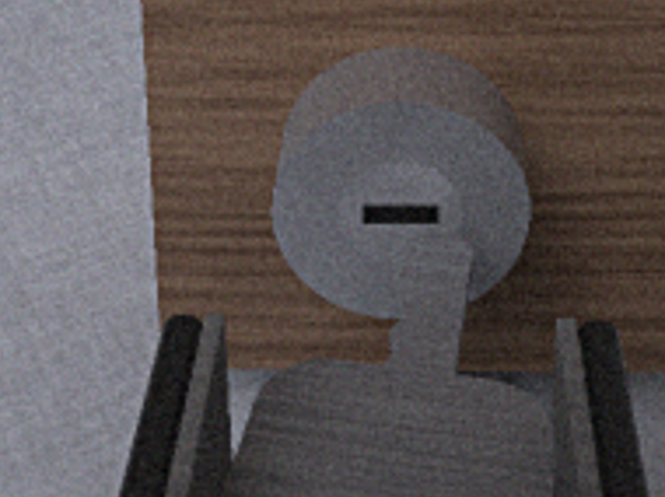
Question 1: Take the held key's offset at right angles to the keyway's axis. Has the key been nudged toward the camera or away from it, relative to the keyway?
Away from it
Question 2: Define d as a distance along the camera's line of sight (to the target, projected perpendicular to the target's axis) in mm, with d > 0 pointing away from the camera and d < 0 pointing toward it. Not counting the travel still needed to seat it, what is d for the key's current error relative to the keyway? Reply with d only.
1.1
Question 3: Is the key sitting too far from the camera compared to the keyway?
Yes
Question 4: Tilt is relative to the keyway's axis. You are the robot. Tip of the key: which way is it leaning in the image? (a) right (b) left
a
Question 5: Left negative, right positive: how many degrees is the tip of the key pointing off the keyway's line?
9°
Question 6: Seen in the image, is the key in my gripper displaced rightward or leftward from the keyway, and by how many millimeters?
Rightward, 4.5 mm
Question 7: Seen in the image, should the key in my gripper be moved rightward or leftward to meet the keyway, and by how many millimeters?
Leftward, 4.5 mm
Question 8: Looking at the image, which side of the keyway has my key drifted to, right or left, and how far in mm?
Right, 4.5 mm
